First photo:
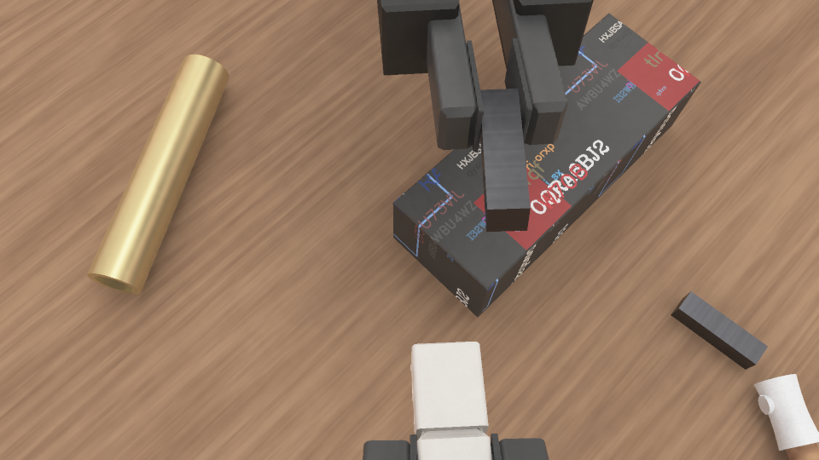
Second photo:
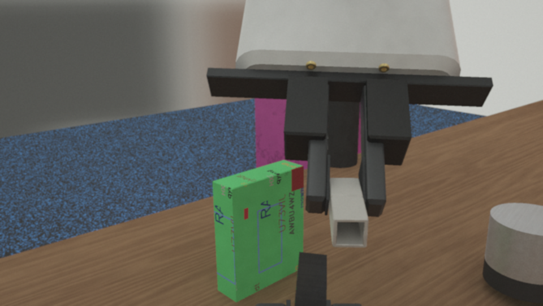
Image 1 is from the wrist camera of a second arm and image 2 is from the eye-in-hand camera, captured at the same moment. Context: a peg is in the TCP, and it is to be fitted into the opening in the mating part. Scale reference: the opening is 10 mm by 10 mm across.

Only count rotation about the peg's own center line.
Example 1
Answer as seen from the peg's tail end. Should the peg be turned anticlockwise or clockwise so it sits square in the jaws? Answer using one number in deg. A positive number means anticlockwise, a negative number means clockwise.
4
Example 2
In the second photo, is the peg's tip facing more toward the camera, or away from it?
away
